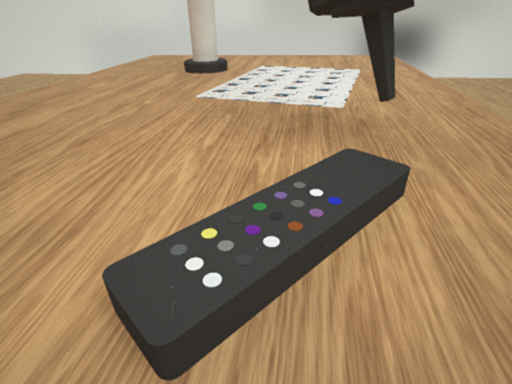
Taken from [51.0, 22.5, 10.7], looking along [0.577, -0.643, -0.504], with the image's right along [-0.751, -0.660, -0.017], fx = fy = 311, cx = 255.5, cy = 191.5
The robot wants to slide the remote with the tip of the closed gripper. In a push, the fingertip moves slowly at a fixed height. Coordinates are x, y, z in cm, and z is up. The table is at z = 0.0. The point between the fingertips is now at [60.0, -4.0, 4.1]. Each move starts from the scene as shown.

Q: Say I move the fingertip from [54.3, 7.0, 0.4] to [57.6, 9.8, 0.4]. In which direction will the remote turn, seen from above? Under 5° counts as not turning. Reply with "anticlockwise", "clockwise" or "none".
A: anticlockwise

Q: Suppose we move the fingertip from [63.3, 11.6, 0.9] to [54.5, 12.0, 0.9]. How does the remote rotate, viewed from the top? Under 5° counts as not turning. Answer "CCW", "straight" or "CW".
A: CCW

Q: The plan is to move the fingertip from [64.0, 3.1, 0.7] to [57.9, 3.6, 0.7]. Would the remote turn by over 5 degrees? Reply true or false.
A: true

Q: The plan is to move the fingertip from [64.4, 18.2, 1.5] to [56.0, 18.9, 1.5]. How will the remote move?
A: It slides, and turns counterclockwise by about 30° (seen from above).

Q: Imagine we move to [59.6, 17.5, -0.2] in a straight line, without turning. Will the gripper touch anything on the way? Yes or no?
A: Yes

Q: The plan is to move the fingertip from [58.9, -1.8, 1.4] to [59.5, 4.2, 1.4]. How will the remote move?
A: It slides along with almost no turn.

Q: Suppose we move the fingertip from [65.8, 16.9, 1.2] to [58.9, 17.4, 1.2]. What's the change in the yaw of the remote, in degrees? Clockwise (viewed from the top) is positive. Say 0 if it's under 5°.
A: -15

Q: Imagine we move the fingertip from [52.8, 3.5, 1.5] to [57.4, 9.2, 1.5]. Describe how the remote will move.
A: It slides, and turns counterclockwise by about 10° (seen from above).
